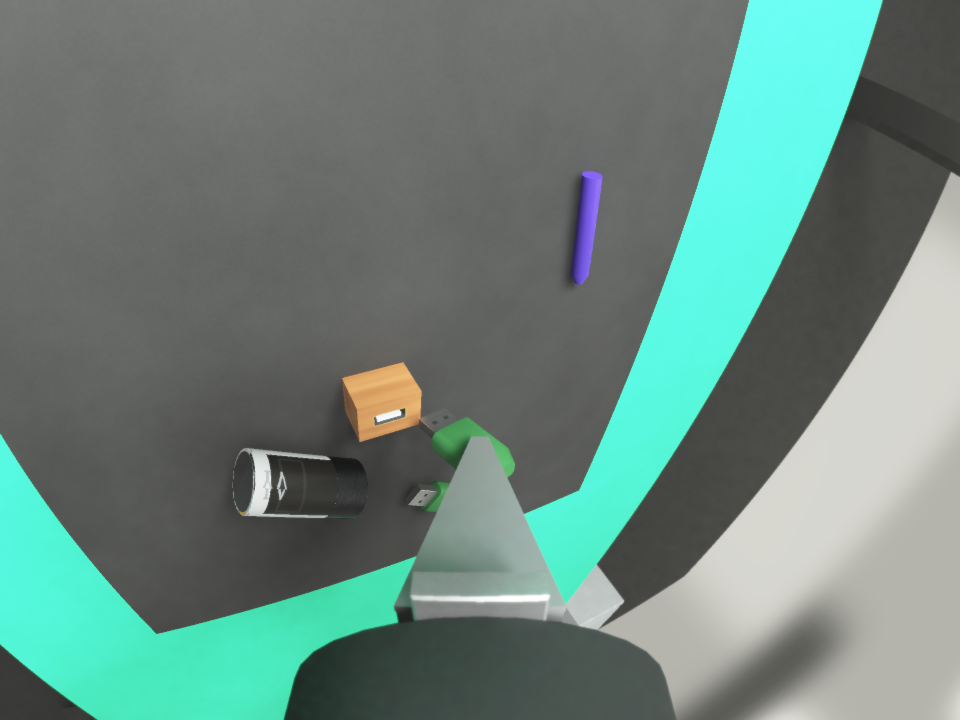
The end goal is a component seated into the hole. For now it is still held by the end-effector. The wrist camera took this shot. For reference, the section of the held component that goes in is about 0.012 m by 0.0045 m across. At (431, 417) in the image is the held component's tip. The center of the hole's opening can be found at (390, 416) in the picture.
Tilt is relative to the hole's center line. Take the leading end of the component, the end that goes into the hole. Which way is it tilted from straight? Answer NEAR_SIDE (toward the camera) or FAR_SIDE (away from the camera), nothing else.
FAR_SIDE
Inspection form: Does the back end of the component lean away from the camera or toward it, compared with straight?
The back end leans 4° toward the camera.
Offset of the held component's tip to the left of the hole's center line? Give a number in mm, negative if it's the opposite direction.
-13
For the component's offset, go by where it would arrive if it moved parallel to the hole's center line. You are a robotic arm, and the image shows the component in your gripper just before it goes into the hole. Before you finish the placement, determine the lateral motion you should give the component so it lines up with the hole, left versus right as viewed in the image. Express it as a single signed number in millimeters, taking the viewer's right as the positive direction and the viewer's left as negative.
-13 mm
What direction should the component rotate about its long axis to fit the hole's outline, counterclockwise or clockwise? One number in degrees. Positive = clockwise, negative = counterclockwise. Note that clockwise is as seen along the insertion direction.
-1
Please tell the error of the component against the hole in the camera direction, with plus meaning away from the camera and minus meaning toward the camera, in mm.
+9 mm
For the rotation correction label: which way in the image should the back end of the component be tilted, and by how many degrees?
Left, 13°
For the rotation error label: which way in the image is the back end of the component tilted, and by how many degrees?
Right, 13°
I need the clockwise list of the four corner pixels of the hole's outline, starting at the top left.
(374, 416), (405, 407), (405, 417), (374, 426)
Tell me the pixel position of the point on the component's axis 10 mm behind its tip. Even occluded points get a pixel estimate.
(447, 430)
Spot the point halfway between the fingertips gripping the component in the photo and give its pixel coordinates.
(480, 457)
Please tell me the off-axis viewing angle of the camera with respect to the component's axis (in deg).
50°
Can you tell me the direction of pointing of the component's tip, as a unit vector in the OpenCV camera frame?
[-0.65, -0.42, 0.63]
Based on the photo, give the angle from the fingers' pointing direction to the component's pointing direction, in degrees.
41°
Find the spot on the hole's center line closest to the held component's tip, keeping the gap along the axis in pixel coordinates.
(393, 422)
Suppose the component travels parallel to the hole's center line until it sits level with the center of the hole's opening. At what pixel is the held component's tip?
(428, 411)
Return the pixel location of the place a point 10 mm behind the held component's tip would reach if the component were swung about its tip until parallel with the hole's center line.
(442, 435)
